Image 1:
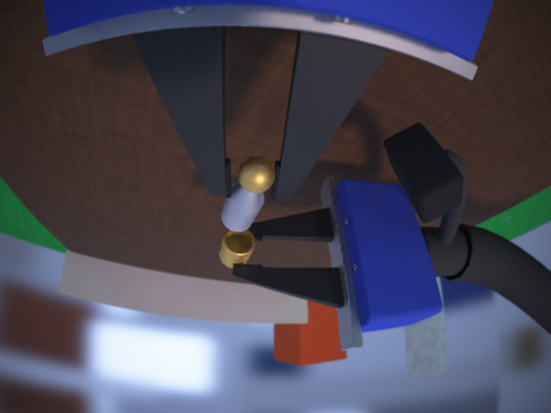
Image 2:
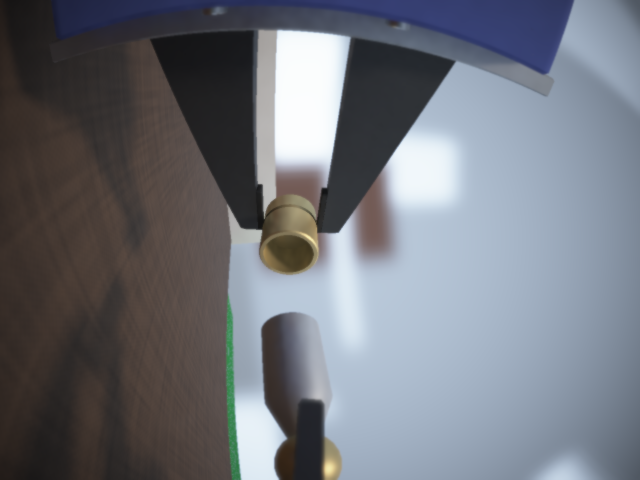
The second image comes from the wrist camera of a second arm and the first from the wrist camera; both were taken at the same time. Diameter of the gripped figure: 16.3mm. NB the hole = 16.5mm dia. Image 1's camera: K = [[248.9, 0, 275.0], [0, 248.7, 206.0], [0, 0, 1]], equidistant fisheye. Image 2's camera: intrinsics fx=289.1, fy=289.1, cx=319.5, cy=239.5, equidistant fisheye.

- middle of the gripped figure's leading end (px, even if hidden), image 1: (236, 217)
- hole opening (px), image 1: (239, 239)
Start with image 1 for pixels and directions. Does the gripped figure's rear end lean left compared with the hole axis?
no
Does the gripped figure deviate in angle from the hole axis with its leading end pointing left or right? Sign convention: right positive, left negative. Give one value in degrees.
-3
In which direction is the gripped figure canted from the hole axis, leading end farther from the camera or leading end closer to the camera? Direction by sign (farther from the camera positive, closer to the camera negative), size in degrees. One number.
+5
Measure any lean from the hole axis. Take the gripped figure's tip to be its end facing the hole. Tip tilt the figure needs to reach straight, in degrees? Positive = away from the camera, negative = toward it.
-5°
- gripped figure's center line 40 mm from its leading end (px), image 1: (257, 171)
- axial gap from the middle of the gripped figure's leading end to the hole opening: 24.9 mm
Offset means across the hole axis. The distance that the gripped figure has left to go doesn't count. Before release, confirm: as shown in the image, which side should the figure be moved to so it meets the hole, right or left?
Right
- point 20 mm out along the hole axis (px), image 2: (286, 302)
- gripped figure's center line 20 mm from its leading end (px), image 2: (297, 393)
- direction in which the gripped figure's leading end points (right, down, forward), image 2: [-0.16, -0.60, 0.79]
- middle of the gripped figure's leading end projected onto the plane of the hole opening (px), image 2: (291, 267)
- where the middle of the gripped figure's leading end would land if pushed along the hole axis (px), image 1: (230, 240)
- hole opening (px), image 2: (288, 254)
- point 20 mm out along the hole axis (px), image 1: (246, 222)
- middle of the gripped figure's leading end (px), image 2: (289, 328)
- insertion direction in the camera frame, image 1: [-0.29, 0.58, 0.76]
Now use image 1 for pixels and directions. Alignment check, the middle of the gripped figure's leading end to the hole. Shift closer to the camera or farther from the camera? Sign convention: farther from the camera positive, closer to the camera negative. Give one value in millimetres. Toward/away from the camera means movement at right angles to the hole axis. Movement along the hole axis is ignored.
+2.3
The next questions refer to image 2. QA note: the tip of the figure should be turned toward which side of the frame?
Right
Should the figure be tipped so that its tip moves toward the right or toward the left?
Its tip should move toward the right.
